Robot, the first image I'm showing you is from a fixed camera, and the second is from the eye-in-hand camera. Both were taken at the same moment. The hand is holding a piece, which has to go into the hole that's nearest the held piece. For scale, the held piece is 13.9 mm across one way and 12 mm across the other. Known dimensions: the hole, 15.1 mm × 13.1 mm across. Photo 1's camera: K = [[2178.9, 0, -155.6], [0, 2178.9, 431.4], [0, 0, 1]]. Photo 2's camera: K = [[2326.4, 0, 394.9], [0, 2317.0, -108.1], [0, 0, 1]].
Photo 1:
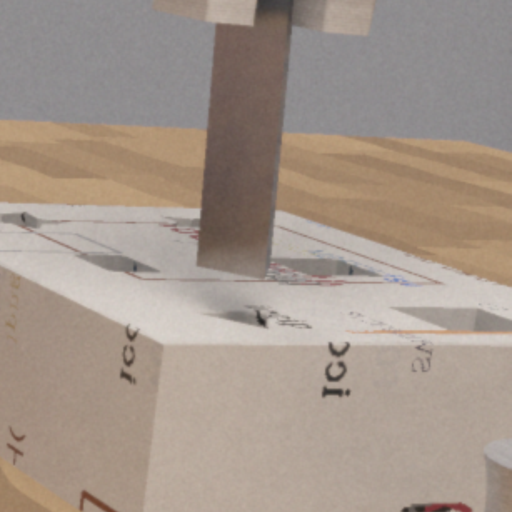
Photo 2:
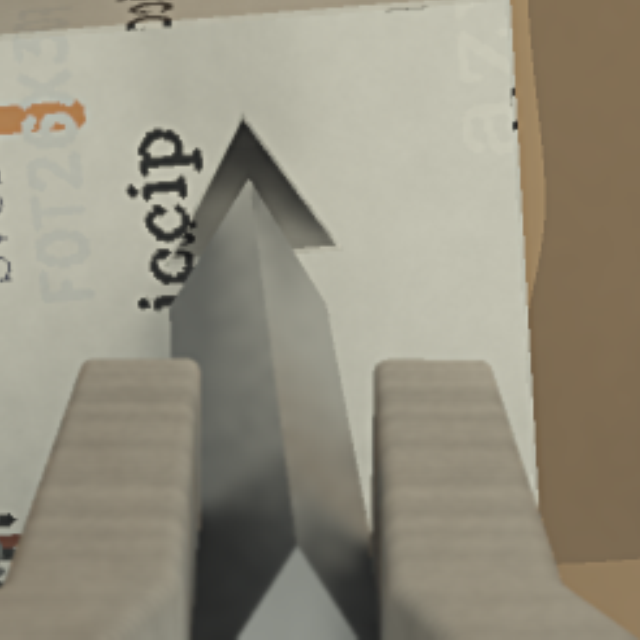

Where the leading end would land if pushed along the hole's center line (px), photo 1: (237, 314)
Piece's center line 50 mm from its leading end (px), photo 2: (283, 556)

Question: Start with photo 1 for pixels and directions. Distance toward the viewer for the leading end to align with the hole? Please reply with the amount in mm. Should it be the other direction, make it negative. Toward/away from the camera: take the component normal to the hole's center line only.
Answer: 1.8

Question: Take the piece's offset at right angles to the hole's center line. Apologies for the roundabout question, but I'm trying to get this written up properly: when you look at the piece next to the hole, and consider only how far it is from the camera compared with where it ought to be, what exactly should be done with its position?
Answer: Move it closer to the camera
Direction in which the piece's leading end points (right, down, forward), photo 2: [-0.11, -0.24, 0.96]
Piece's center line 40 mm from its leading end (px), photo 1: (264, 31)

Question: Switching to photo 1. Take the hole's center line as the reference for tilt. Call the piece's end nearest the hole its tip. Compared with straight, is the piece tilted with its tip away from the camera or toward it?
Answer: It's tilted with its tip away from the camera.

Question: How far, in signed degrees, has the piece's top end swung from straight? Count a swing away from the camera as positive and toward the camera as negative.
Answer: -2°

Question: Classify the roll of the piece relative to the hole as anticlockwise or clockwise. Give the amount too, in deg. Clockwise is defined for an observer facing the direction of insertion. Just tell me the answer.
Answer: Clockwise, 5°

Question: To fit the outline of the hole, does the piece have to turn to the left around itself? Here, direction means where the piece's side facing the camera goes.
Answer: No
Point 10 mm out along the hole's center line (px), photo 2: (249, 253)

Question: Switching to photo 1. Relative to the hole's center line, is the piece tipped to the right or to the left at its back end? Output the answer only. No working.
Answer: Left
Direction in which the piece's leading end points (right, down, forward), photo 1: [-0.04, 0.96, 0.27]
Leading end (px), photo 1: (243, 270)
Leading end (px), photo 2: (248, 263)
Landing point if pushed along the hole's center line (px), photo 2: (248, 230)
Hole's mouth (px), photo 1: (241, 317)
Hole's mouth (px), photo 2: (250, 209)
